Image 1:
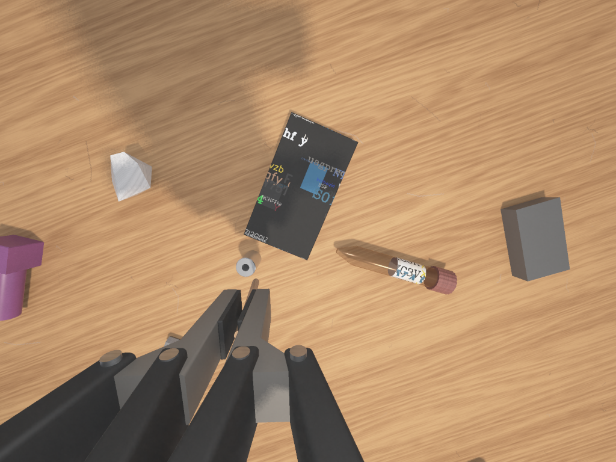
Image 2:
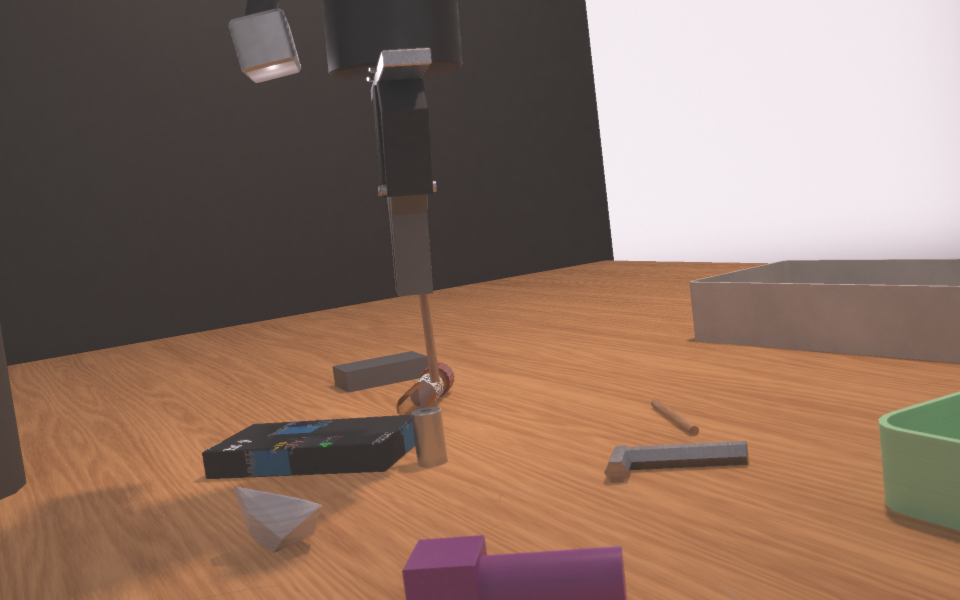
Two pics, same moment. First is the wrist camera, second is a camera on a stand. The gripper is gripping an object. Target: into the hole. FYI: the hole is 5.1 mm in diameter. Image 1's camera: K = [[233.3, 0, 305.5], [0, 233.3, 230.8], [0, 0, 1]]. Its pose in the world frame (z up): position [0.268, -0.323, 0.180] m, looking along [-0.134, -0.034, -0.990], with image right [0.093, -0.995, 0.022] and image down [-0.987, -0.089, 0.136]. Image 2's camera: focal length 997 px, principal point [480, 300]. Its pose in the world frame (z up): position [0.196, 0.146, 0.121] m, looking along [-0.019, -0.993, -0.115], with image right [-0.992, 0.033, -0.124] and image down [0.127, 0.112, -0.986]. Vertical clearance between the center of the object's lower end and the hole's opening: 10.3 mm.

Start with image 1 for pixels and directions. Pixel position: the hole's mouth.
[245, 267]
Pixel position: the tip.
[255, 281]
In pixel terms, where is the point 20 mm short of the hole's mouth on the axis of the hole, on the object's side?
[237, 277]
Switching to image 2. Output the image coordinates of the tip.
[435, 382]
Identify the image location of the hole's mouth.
[425, 410]
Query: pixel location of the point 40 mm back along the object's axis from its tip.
[423, 294]
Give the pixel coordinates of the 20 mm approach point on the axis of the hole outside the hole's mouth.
[419, 366]
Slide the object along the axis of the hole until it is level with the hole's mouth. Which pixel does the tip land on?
[438, 404]
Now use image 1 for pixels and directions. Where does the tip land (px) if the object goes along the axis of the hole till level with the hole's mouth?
[258, 276]
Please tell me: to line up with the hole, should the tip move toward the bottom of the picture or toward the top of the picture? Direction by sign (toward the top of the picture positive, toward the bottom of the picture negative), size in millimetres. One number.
6.4
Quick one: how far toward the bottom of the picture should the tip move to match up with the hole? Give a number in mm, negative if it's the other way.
-6.4
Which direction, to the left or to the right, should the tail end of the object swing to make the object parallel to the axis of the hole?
left
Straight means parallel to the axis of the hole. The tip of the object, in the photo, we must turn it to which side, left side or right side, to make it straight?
right
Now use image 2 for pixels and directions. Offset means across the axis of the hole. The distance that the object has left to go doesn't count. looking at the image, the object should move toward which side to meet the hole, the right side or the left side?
the left side
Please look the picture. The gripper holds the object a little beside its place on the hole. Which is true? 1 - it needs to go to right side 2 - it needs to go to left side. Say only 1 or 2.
2
